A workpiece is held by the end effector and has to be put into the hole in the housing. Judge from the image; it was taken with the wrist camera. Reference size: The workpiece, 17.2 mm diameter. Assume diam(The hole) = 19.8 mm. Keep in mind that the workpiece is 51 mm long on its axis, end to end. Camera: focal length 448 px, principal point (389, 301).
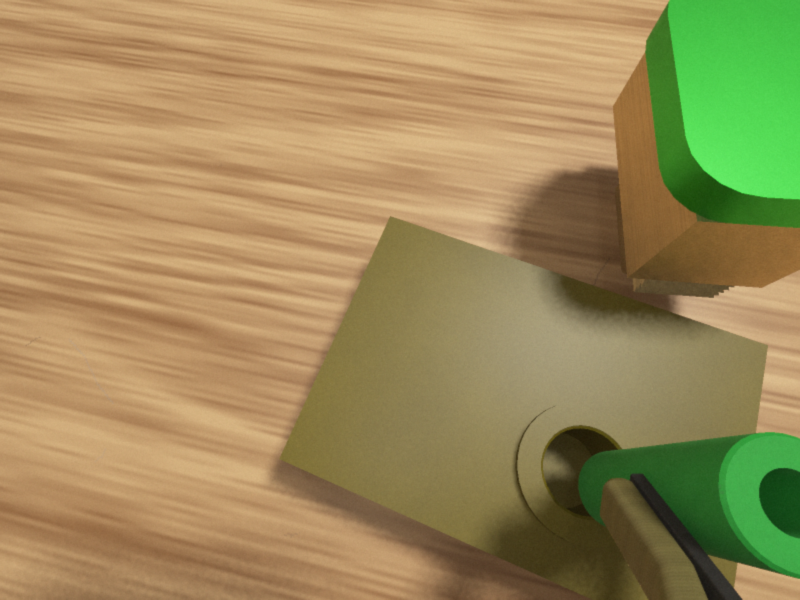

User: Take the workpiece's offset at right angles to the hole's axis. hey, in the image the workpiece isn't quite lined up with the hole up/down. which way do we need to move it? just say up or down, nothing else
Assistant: up

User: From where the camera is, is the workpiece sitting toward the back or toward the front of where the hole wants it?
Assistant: back

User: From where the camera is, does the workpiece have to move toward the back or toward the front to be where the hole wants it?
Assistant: front

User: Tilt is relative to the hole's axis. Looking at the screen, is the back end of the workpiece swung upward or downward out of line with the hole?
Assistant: upward
